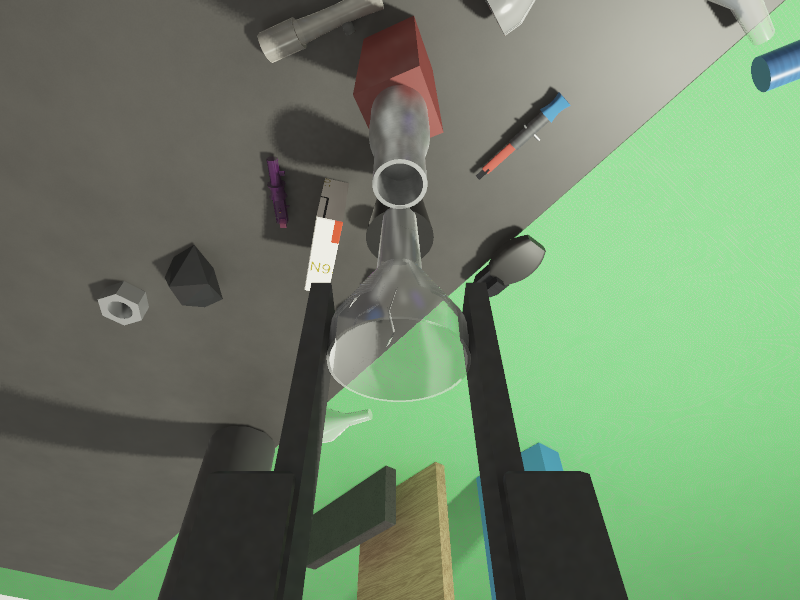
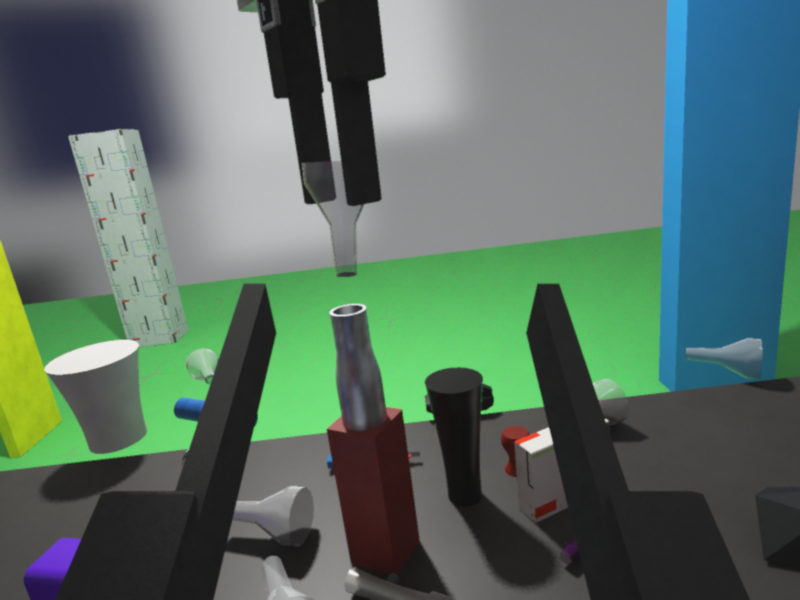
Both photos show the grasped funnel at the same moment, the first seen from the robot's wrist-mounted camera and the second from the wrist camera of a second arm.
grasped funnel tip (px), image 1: x=399, y=219
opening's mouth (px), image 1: x=399, y=184
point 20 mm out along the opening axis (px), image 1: x=400, y=214
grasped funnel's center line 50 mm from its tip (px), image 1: x=398, y=336
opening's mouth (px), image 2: x=347, y=309
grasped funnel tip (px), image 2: x=346, y=275
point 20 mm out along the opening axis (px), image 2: x=342, y=274
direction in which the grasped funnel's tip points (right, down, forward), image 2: [0.05, 0.97, 0.24]
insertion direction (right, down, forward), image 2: [0.12, 0.95, 0.29]
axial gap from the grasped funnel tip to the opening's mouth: 19.0 mm
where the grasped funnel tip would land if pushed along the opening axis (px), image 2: x=351, y=308
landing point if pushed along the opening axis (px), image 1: x=399, y=190
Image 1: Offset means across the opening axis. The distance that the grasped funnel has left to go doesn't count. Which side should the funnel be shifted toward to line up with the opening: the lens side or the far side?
the lens side
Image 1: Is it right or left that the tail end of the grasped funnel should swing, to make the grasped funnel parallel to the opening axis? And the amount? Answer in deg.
0 degrees
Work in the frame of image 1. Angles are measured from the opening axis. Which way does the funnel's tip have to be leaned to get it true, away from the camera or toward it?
Away
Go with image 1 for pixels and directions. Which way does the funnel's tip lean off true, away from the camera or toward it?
Toward
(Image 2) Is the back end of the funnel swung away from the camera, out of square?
Yes
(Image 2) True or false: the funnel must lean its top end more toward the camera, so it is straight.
True
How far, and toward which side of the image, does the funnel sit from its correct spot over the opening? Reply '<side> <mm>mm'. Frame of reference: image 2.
right 2.1mm
